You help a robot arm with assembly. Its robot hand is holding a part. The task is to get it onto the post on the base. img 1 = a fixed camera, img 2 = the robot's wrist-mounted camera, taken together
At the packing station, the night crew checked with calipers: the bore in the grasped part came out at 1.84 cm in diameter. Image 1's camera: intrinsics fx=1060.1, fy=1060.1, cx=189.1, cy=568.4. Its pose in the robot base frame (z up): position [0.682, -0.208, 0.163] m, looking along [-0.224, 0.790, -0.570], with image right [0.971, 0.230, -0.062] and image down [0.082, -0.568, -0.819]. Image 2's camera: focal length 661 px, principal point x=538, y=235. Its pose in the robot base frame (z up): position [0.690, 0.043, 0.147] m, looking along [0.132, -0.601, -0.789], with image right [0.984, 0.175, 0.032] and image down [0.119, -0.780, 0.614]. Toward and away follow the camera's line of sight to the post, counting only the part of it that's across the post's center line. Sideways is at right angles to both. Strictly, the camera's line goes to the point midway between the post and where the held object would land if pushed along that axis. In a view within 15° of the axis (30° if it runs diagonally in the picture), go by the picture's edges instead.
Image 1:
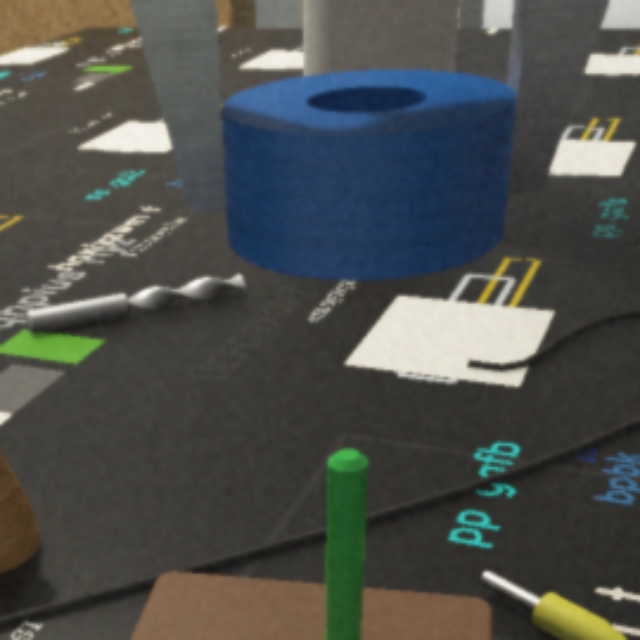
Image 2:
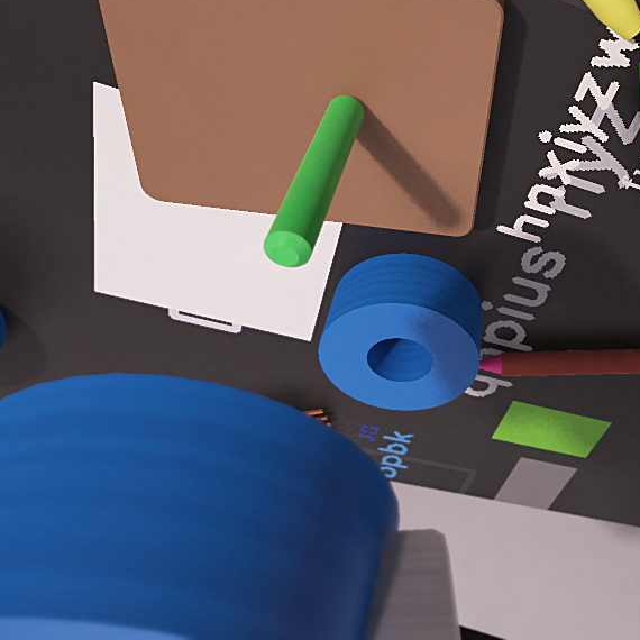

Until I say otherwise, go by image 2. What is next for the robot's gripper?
It's lined up and straight, so slide it straight on.
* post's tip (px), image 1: x=348, y=454
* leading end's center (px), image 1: x=362, y=233
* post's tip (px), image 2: x=284, y=256
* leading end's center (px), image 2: x=196, y=504
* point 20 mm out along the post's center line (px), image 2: x=244, y=350
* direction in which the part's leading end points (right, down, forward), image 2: [-0.03, -0.62, 0.79]
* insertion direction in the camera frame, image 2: [-0.03, -0.61, 0.79]
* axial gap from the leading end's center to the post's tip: 42.0 mm
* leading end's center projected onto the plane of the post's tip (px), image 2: x=294, y=260
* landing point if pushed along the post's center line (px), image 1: x=355, y=456
